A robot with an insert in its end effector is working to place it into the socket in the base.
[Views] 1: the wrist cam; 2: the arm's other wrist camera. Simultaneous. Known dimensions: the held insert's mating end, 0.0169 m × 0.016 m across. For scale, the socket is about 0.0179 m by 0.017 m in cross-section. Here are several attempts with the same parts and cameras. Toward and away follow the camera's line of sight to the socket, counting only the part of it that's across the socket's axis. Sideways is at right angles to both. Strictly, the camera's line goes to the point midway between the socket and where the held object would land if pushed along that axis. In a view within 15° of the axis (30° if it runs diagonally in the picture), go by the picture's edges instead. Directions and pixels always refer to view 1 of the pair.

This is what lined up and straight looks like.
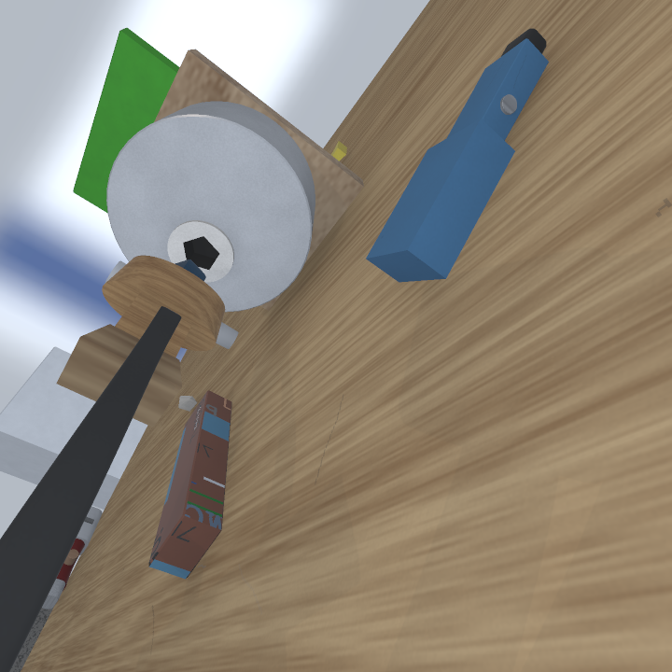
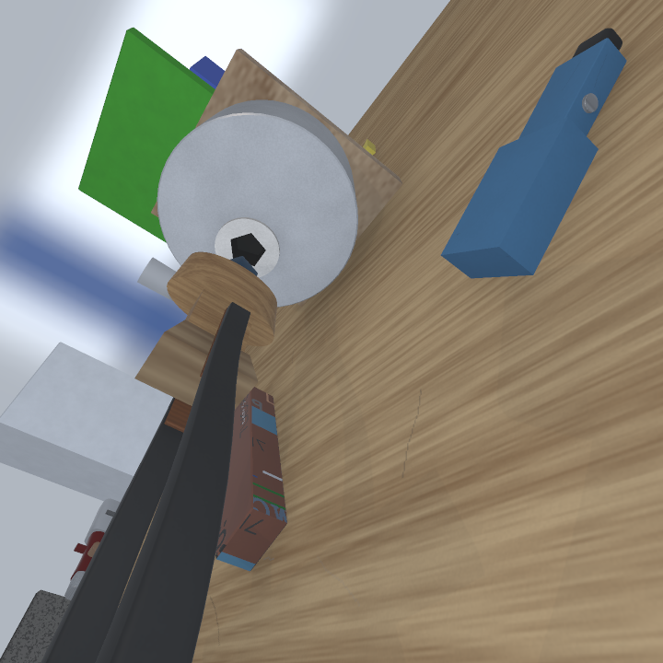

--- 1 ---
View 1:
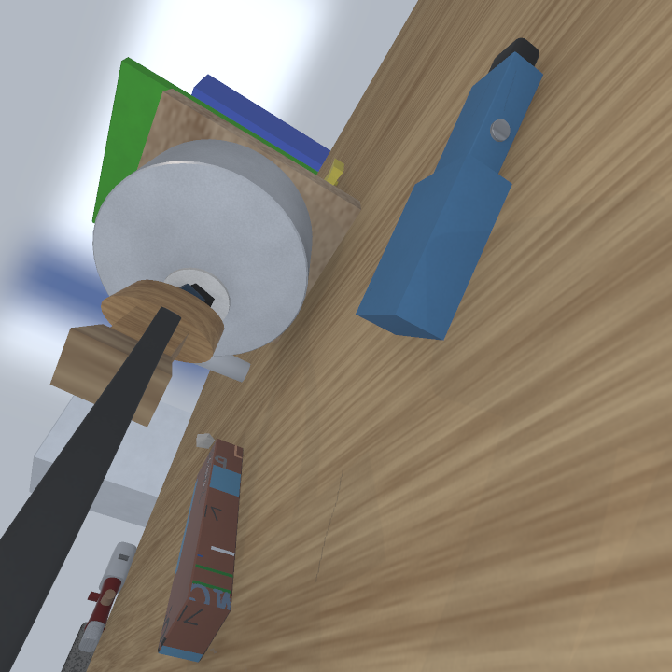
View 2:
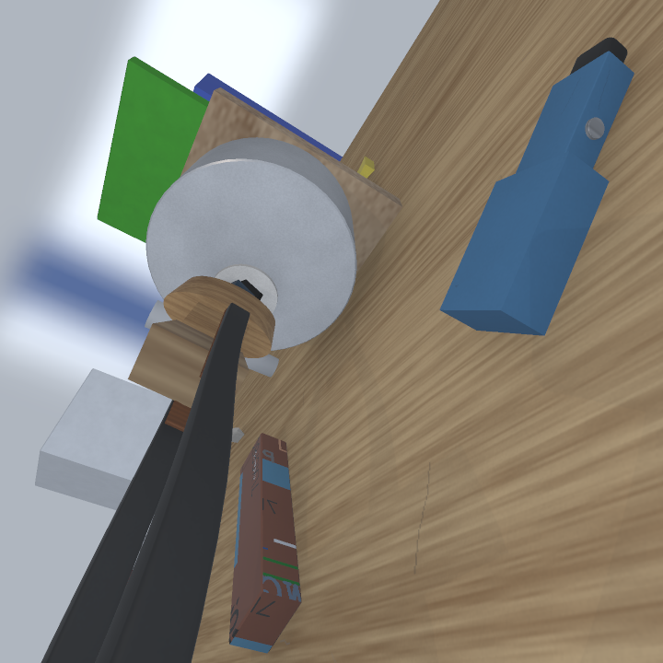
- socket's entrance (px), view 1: (195, 300)
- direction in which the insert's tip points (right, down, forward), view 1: [0.00, -0.40, 0.92]

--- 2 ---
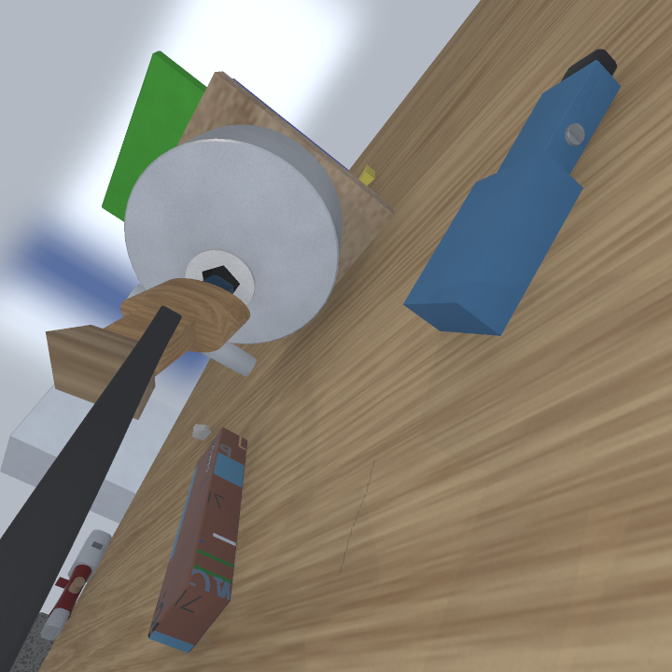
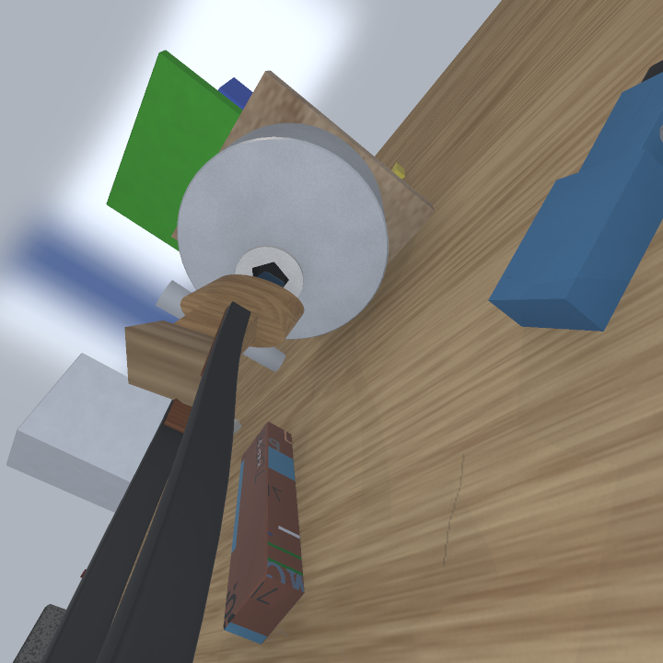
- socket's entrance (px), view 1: (219, 283)
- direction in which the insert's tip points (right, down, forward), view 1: [0.29, -0.43, 0.85]

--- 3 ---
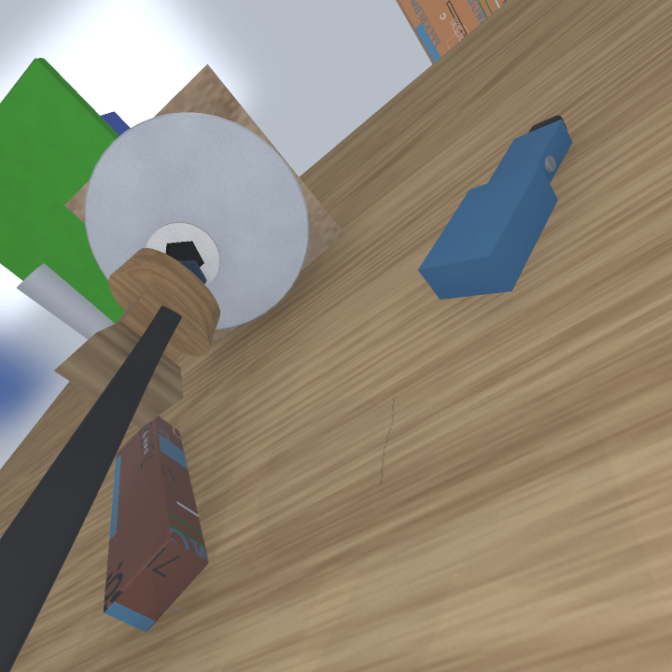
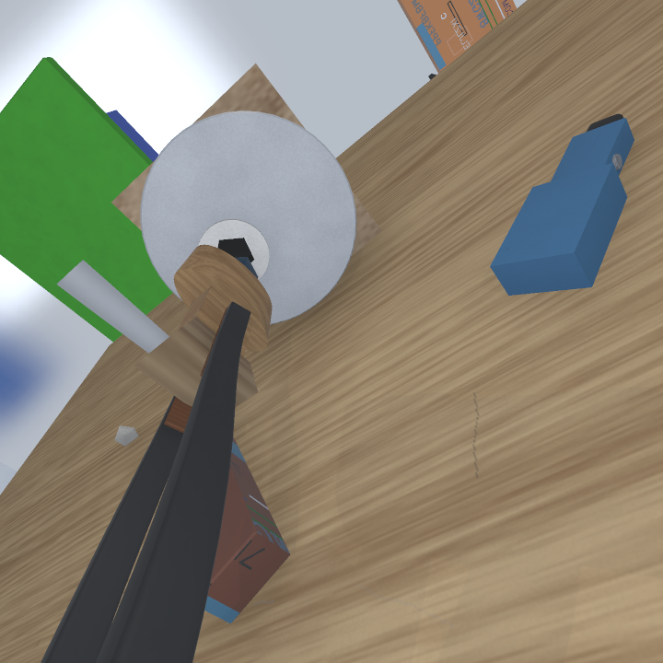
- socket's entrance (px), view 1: (183, 258)
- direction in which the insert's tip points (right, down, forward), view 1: [0.00, -0.56, 0.83]

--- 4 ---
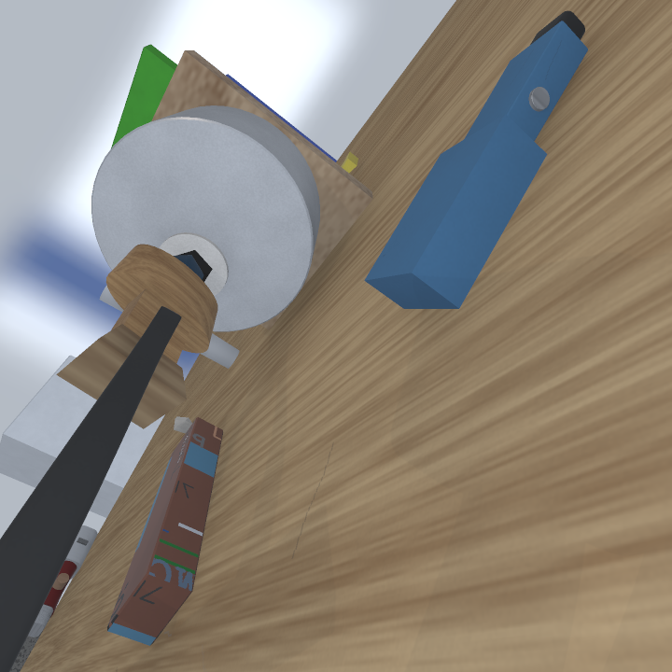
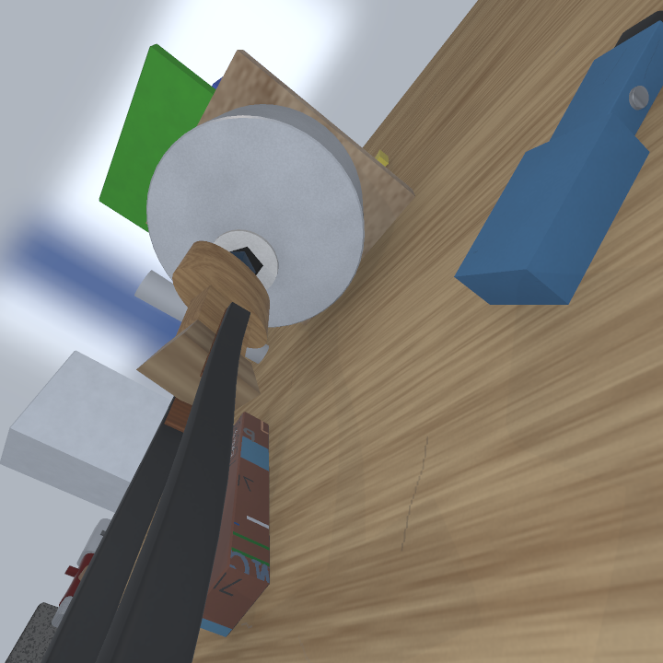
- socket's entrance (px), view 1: (191, 268)
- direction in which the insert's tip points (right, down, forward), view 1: [-0.02, -0.60, 0.80]

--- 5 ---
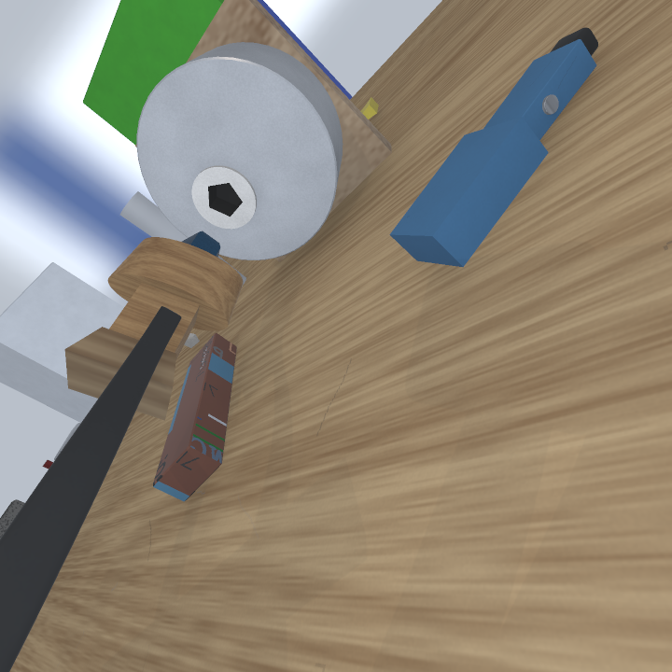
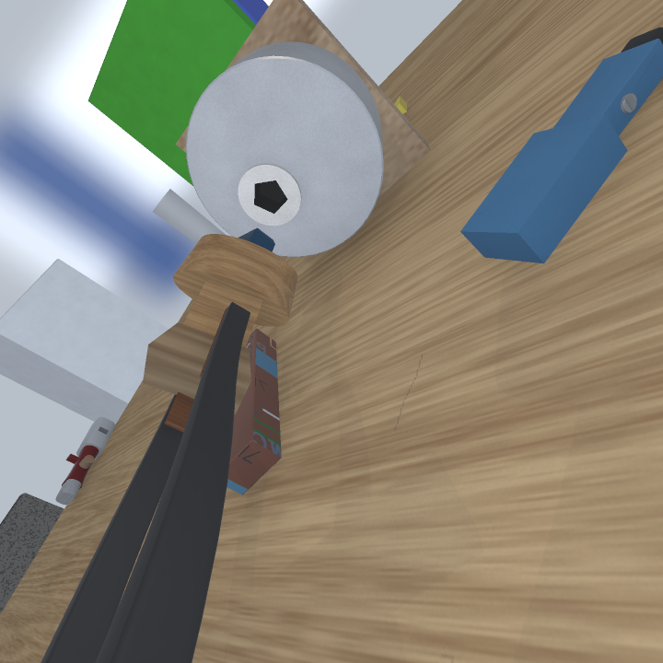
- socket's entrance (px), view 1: (223, 199)
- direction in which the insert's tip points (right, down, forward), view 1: [0.14, -0.71, 0.69]
